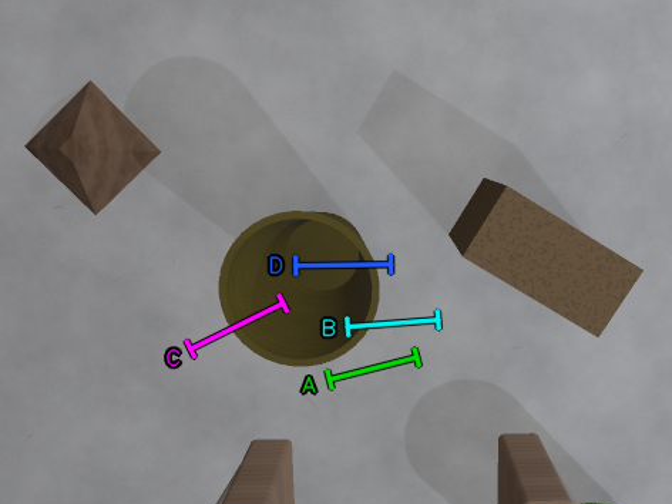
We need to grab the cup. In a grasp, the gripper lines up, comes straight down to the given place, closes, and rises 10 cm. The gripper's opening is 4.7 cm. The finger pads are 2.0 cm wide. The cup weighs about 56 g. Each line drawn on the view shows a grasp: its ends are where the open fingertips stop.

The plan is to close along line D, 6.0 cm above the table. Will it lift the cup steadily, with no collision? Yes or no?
Yes
